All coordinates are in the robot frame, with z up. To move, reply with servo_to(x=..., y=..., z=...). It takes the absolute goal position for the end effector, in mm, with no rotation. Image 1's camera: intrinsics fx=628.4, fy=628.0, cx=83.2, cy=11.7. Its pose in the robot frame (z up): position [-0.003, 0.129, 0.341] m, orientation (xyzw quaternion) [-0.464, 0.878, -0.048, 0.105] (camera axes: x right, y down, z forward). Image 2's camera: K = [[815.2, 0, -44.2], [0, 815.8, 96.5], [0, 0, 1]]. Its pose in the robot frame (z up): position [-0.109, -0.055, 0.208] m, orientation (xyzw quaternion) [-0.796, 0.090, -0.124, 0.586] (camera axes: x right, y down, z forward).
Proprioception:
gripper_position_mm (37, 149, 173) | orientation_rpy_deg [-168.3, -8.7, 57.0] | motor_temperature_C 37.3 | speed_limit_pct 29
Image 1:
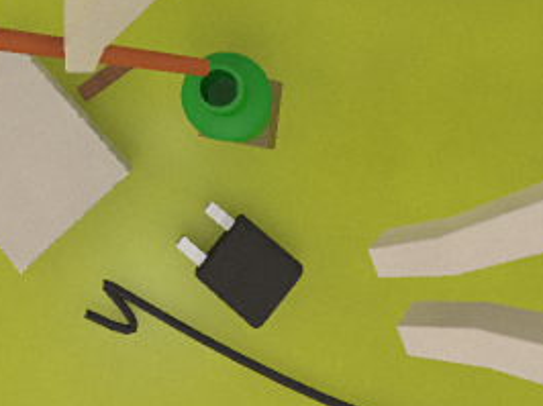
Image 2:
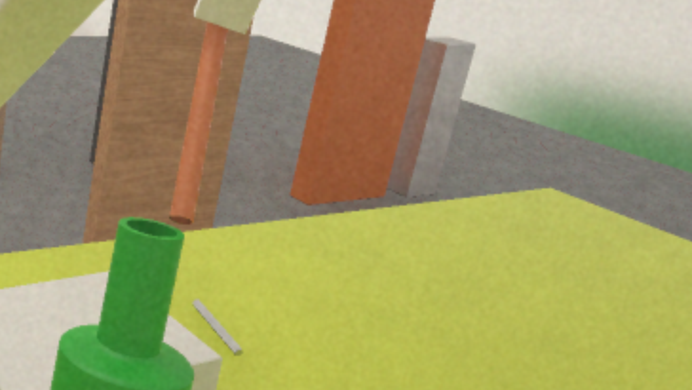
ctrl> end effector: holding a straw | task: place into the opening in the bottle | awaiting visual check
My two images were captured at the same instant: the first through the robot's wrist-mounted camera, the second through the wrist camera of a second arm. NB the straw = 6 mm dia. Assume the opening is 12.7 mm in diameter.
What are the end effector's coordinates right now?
(37, 149, 173)

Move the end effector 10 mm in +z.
servo_to(x=37, y=149, z=183)
